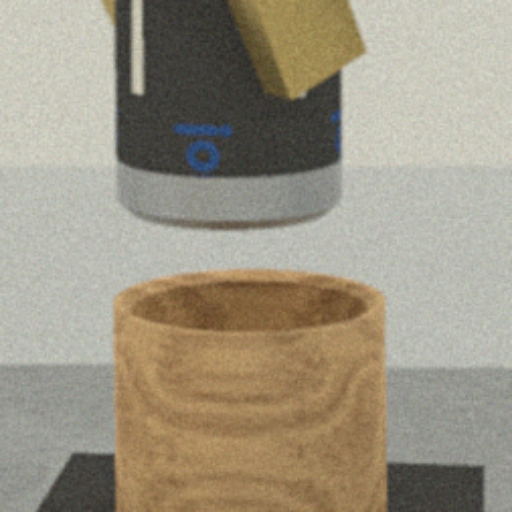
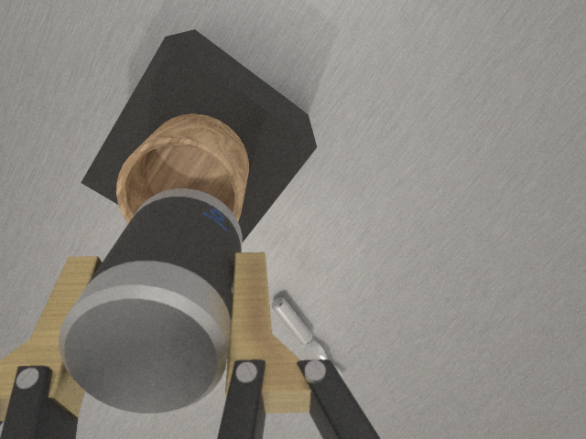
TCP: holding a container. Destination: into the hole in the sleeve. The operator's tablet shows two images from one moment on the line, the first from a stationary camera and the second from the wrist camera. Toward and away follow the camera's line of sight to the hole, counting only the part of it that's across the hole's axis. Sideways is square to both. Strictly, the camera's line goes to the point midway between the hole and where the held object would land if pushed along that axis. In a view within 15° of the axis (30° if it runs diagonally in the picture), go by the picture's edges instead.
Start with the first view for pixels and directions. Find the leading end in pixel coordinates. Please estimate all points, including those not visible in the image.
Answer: [229, 208]
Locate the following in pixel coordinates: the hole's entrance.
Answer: [249, 300]
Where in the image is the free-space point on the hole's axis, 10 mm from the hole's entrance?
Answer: [248, 241]
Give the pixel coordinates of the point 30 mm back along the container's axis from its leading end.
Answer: [228, 27]
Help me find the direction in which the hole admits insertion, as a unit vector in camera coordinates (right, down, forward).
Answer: [0.02, 0.99, 0.12]
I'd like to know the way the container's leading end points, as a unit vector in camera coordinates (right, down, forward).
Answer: [0.01, 0.99, 0.13]
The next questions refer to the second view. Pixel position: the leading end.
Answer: [188, 237]
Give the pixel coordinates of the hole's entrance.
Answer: [180, 199]
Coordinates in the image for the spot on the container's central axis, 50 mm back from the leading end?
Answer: [152, 333]
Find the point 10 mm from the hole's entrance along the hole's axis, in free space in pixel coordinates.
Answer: [174, 210]
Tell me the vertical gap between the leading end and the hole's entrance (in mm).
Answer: 17.5 mm
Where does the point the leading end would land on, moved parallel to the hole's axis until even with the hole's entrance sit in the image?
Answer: [196, 215]
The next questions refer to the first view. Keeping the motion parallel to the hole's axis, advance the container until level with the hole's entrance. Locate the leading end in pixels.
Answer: [230, 312]
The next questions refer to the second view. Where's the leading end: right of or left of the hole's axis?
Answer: Right
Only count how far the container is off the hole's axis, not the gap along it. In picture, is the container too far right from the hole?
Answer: Yes
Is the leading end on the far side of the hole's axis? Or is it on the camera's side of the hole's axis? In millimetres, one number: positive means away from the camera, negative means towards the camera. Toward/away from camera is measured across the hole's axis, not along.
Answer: +3.4
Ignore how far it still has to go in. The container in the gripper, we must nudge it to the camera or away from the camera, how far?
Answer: To the camera, 3.4 mm.
